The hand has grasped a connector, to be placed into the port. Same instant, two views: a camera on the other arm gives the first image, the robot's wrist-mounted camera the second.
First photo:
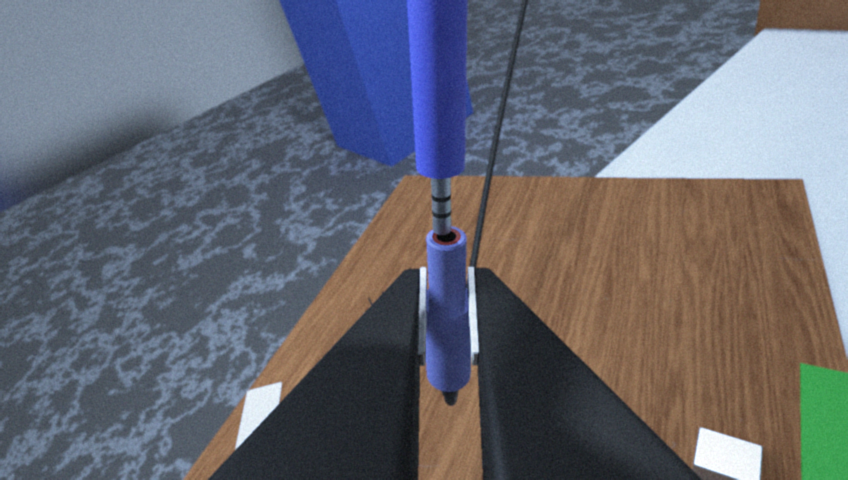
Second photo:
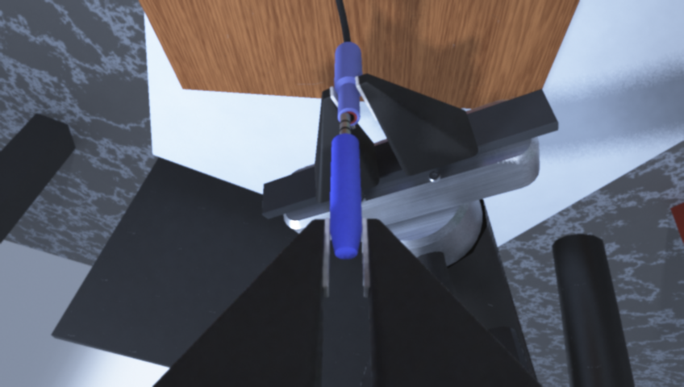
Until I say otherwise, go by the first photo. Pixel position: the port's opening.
(446, 236)
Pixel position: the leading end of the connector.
(442, 231)
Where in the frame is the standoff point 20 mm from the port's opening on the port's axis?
(444, 138)
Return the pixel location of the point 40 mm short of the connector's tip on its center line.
(437, 1)
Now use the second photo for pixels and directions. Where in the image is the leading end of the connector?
(345, 115)
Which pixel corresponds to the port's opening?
(349, 117)
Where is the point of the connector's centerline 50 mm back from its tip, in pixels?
(346, 241)
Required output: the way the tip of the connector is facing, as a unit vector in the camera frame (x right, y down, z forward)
[0.00, -0.75, 0.66]
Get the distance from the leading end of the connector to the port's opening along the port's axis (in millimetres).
0.2 mm
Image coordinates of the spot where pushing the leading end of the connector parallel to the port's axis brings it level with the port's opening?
(345, 115)
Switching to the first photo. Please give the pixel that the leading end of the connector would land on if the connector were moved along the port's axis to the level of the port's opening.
(442, 232)
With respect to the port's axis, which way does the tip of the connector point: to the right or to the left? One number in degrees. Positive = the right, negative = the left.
0
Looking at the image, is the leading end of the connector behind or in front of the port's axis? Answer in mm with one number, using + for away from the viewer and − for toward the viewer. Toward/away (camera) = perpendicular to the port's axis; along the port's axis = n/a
+1.4
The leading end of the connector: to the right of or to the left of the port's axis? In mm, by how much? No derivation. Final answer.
Left, 0.8 mm
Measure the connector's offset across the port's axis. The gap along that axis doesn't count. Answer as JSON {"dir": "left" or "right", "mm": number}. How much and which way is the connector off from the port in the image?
{"dir": "left", "mm": 0.8}
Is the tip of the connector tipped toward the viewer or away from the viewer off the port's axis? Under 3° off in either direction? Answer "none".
none
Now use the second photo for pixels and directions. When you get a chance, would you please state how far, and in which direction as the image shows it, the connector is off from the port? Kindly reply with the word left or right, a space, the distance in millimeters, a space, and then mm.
left 1.3 mm
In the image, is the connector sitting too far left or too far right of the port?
Left
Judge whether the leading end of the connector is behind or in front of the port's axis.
In front
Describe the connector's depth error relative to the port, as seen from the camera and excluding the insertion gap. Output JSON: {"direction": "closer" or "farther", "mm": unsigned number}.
{"direction": "closer", "mm": 1.0}
